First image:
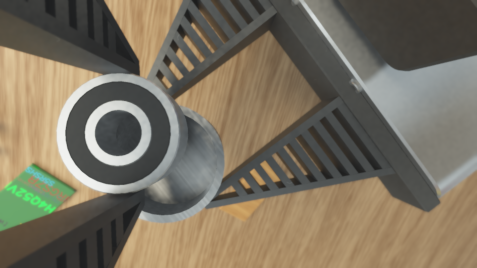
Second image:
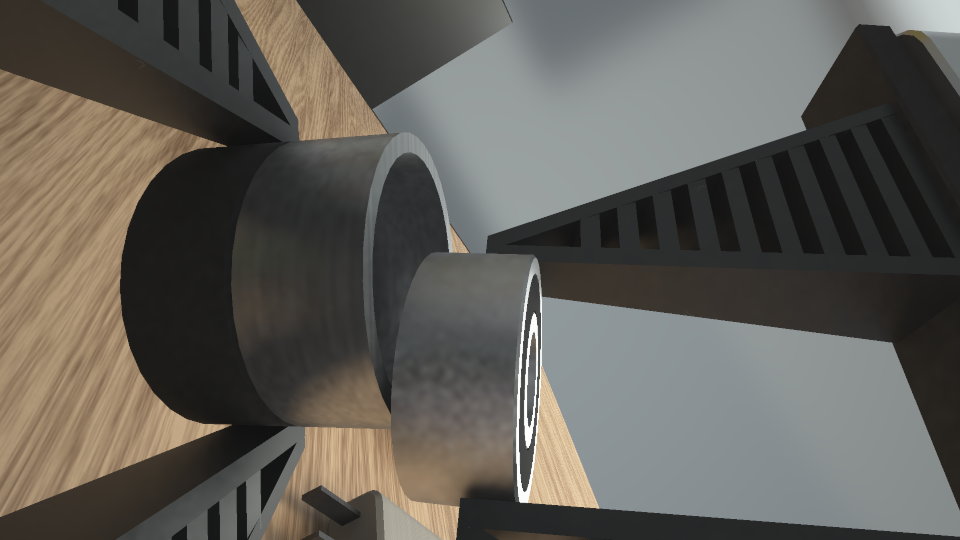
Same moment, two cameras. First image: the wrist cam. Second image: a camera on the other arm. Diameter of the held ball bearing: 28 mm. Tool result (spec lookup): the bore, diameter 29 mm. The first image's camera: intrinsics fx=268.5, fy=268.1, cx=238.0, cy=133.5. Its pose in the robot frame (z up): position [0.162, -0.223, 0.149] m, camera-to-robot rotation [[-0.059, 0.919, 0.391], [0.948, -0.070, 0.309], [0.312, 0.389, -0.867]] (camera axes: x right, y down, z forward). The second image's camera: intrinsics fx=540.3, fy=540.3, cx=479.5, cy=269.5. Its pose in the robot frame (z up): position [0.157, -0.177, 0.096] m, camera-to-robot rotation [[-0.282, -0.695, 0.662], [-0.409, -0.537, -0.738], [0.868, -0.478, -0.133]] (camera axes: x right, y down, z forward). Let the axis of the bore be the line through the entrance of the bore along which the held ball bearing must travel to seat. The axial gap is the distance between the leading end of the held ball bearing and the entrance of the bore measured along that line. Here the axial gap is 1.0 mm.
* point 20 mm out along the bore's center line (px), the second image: [597, 275]
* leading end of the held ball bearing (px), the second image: [433, 372]

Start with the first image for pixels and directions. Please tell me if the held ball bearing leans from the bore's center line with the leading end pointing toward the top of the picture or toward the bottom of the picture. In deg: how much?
down, 3°

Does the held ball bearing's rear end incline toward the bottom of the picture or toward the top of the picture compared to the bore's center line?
up
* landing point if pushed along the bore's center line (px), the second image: [425, 372]

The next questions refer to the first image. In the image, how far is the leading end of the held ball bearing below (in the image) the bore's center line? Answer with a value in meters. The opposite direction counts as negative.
-0.008

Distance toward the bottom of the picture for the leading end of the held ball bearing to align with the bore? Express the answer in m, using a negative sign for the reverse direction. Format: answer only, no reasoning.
0.008
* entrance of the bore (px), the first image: [164, 163]
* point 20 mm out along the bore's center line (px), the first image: [143, 175]
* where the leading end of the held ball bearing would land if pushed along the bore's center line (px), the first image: [137, 134]
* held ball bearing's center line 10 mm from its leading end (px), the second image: [518, 378]

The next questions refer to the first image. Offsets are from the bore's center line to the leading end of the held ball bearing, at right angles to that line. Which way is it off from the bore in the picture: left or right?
Left

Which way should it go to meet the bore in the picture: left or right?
Right

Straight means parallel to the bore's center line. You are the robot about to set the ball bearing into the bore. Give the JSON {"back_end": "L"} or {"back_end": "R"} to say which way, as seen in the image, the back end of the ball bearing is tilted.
{"back_end": "L"}

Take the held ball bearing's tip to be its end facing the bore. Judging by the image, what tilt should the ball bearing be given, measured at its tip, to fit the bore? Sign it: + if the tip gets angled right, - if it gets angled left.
-2°
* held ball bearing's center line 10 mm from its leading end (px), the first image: [121, 133]
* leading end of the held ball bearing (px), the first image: [136, 134]
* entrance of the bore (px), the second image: [420, 280]
